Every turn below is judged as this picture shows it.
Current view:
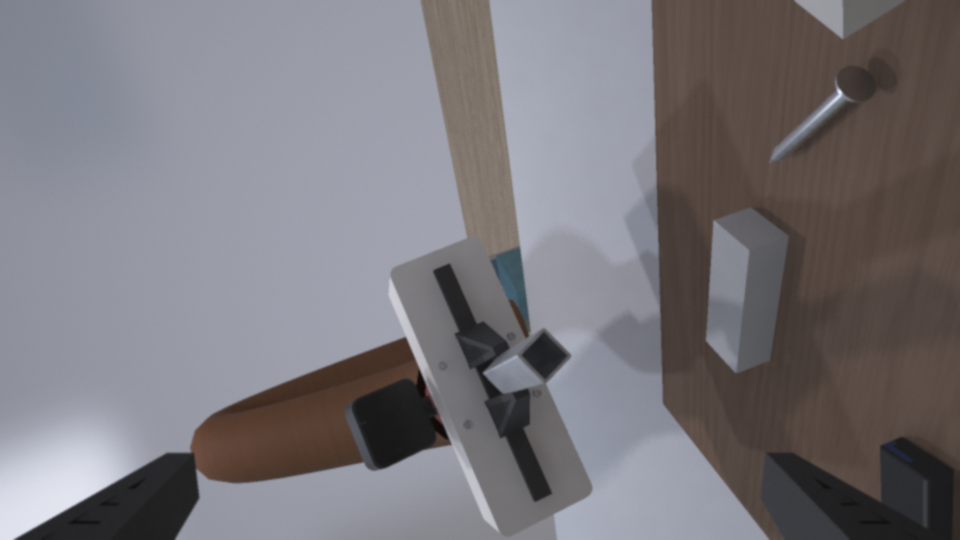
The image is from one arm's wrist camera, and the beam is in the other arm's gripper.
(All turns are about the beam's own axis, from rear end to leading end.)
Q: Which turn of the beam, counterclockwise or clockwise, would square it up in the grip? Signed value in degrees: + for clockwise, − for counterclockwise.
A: 21
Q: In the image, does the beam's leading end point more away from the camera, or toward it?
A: Toward
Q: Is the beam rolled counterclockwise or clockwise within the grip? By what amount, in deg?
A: 21 degrees counterclockwise
